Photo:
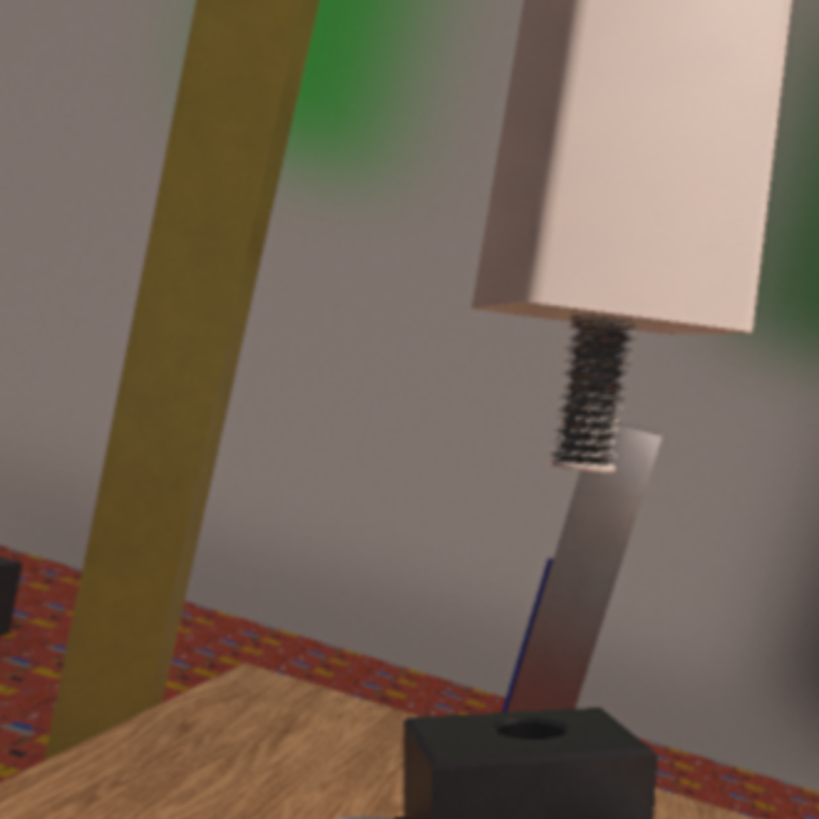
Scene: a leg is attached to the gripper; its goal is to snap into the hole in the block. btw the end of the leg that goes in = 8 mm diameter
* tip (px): (581, 468)
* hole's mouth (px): (530, 728)
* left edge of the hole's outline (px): (496, 726)
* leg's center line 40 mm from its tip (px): (637, 82)
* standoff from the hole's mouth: 32.3 mm
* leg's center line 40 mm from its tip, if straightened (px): (598, 79)
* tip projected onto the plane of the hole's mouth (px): (570, 732)
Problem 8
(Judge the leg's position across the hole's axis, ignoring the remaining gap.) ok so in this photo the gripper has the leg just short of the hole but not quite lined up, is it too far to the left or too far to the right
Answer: too far to the right
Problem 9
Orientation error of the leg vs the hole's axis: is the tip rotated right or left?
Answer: left
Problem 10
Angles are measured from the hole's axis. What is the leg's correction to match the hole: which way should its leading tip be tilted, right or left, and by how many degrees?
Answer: Right, 6 degrees
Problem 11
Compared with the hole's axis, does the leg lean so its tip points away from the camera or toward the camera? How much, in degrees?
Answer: toward, 1°
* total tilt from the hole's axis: 6°
